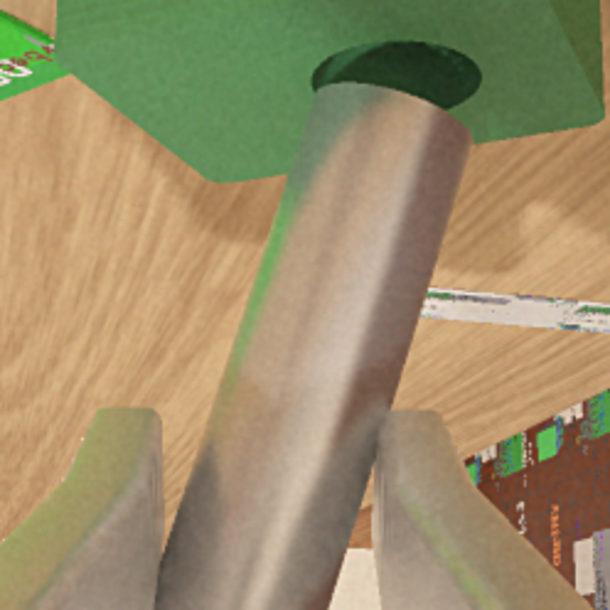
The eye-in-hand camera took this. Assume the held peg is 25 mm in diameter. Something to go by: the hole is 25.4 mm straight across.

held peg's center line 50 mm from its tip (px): (292, 437)
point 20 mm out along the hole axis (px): (396, 208)
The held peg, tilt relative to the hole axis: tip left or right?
right
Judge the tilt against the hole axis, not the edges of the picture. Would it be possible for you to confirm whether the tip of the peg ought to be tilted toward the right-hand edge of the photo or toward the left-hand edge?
It ought to be tilted toward the left-hand edge.
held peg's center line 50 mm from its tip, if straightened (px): (394, 449)
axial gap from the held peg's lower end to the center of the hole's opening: 4.9 mm
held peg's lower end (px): (393, 122)
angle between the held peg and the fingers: 59°
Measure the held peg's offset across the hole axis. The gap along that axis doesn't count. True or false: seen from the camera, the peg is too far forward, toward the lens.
False
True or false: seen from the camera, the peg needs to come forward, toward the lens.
True
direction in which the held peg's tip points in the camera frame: [0.30, -0.94, 0.14]
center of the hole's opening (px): (396, 81)
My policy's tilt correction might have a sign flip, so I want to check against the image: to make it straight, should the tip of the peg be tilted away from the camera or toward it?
The tip should be tilted away from the camera.
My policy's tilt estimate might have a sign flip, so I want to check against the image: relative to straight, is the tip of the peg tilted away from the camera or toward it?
The tip is tilted toward the camera.
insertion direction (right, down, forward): [0.01, -0.98, 0.22]
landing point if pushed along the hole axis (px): (393, 92)
